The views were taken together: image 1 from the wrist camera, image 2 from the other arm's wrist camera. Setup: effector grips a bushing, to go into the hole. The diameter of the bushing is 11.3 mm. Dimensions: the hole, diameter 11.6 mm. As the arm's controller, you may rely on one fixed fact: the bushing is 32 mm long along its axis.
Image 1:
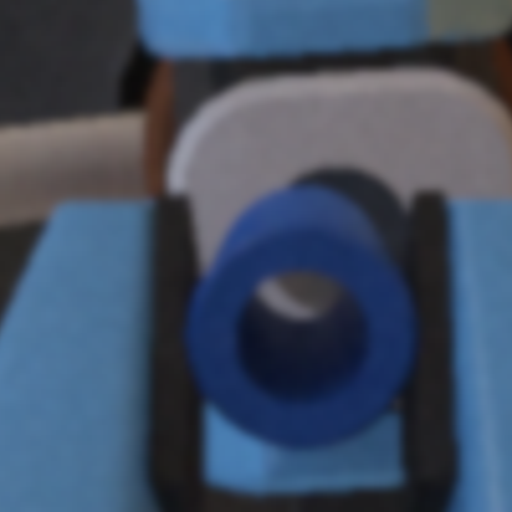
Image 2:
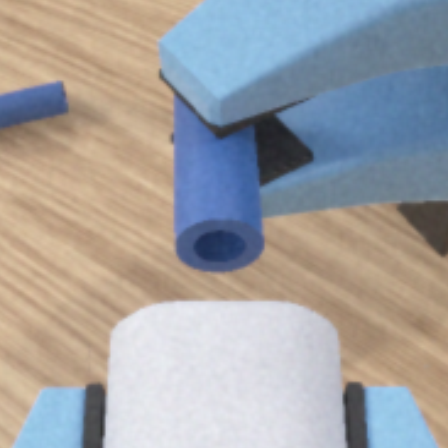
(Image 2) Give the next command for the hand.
Move the bushing 2 mm farther from the camera. Then push it straight in.
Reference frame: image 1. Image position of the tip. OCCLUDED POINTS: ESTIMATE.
[301, 269]
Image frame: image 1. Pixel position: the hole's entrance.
[338, 241]
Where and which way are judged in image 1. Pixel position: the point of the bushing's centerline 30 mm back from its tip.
[302, 333]
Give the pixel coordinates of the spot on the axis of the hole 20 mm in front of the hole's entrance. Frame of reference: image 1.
[338, 280]
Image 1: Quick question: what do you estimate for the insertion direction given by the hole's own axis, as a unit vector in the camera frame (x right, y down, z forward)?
[0.05, -0.17, 0.99]
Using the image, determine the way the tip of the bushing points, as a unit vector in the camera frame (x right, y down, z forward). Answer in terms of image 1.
[0.03, -0.13, 0.99]
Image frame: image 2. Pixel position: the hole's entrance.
[220, 351]
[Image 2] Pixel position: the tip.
[219, 246]
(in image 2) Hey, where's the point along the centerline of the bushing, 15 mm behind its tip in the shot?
[215, 160]
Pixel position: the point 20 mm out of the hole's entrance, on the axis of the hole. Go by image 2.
[219, 219]
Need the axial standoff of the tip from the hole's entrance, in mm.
14 mm
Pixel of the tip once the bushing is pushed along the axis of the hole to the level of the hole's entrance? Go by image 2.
[219, 341]
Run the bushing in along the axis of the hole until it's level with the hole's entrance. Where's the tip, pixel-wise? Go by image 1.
[305, 243]
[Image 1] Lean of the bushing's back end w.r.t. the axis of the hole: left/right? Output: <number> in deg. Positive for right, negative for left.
+1.2
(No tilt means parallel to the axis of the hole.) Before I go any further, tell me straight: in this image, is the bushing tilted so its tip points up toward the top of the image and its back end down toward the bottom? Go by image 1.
No
